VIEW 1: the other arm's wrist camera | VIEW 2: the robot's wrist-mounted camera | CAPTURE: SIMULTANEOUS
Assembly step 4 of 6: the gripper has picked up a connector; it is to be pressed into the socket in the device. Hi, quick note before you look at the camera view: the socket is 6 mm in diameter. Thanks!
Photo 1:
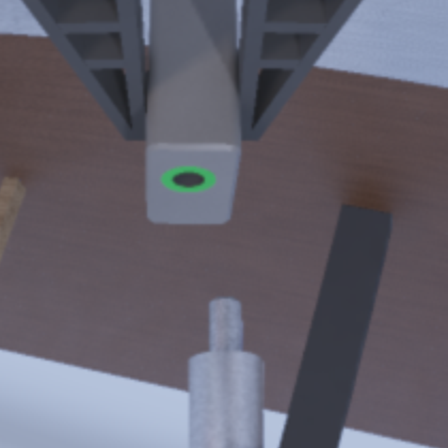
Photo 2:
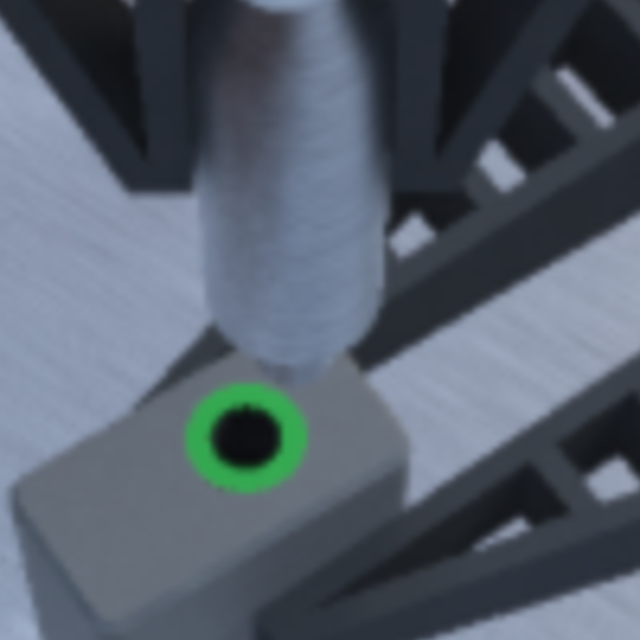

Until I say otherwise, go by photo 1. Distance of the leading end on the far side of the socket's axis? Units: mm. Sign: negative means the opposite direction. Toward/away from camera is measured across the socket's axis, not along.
-0.4
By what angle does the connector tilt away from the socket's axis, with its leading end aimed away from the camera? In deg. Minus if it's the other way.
0.0
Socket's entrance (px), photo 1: [188, 179]
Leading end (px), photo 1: [225, 300]
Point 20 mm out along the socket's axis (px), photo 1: [188, 282]
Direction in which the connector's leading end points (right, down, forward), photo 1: [0.00, -0.97, 0.26]
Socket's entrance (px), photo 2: [246, 437]
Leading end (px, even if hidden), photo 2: [294, 358]
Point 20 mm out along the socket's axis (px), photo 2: [240, 322]
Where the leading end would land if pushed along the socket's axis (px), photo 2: [295, 490]
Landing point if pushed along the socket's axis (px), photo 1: [223, 178]
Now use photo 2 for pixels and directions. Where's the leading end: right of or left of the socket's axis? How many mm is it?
3.9 mm right
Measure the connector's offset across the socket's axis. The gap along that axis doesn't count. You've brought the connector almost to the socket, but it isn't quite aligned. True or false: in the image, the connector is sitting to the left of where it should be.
False
